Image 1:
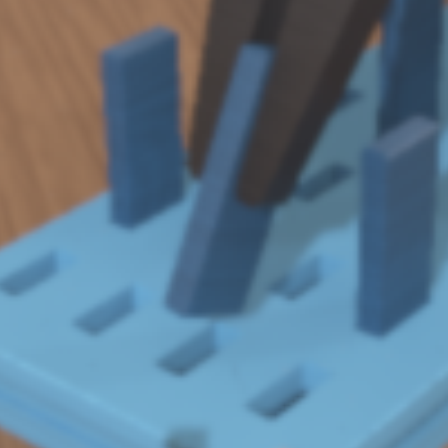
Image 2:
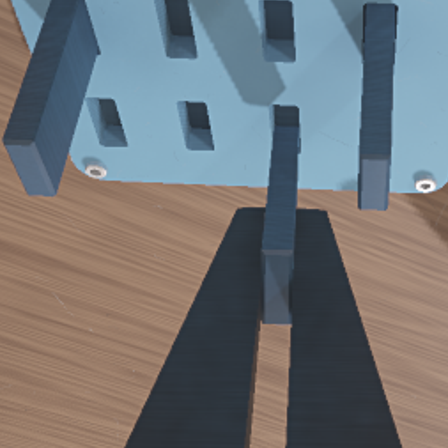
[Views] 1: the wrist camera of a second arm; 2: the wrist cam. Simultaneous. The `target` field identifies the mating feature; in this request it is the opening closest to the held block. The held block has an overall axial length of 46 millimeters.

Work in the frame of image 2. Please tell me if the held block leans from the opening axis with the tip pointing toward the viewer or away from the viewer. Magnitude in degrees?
away, 24°
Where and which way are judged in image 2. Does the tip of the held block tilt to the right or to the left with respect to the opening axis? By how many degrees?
left, 1°
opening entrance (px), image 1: (199, 348)
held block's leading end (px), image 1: (202, 311)
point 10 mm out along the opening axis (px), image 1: (197, 299)
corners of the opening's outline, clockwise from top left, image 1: (151, 363), (217, 320), (245, 333), (180, 377)
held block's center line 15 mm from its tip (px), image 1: (228, 230)
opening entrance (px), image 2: (285, 130)
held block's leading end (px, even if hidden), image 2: (285, 158)
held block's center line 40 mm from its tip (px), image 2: (278, 269)
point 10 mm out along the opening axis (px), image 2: (281, 166)
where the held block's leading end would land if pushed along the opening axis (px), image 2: (289, 129)
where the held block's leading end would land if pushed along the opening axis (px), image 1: (203, 349)
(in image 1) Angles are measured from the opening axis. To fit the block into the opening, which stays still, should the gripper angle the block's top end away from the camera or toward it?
Angle the top end 15 degrees toward the camera.
